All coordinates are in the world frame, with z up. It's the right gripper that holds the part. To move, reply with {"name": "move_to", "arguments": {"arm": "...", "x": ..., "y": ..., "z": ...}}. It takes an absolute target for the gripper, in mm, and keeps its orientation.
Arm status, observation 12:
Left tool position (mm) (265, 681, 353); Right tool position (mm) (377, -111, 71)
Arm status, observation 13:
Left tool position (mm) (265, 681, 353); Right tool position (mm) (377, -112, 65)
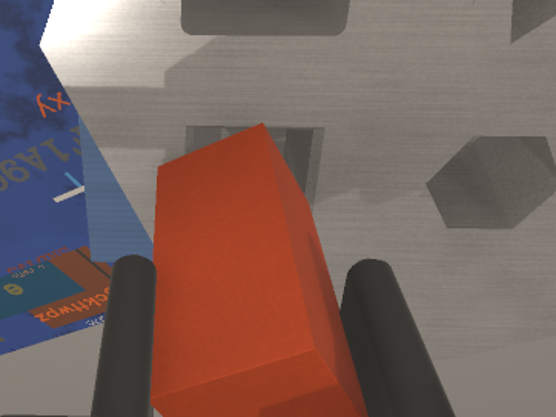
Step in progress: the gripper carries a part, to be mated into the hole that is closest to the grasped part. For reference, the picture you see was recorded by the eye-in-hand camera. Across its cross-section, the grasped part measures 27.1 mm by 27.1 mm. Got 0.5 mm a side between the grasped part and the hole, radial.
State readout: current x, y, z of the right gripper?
(377, -112, 65)
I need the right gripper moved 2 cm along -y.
{"name": "move_to", "arguments": {"arm": "right", "x": 377, "y": -132, "z": 65}}
